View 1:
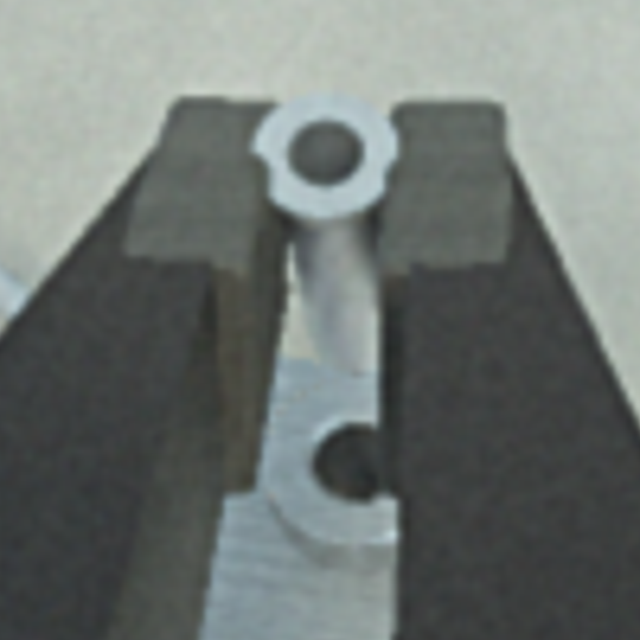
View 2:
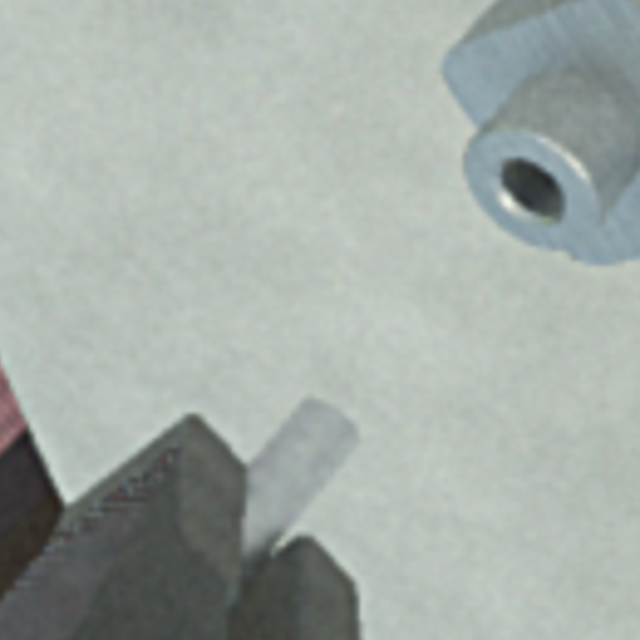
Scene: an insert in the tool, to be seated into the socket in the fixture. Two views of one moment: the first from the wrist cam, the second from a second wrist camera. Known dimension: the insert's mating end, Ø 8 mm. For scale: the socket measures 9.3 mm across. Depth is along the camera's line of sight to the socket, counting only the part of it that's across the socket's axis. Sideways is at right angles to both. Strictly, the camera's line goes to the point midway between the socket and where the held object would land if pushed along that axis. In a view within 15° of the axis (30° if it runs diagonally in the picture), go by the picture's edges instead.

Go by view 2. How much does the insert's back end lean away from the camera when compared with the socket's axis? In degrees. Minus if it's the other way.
+2

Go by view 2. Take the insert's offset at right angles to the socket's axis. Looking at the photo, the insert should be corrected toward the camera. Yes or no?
No

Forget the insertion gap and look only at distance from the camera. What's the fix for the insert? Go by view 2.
Move it away from the camera.
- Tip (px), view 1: [353, 331]
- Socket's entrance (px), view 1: [356, 458]
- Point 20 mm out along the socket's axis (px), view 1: [348, 398]
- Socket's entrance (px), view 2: [528, 191]
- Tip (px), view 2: [330, 422]
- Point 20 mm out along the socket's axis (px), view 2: [447, 293]
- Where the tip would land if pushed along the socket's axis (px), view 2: [532, 178]
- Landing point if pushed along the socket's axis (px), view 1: [369, 478]
